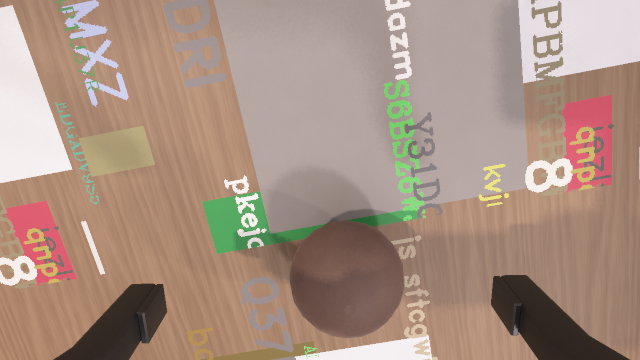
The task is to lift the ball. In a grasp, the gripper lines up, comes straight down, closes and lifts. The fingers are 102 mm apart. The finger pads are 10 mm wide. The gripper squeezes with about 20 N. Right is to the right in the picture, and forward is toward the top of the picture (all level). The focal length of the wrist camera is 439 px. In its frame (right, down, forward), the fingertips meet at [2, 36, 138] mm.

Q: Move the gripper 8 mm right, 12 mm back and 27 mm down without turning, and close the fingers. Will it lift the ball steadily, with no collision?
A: Yes
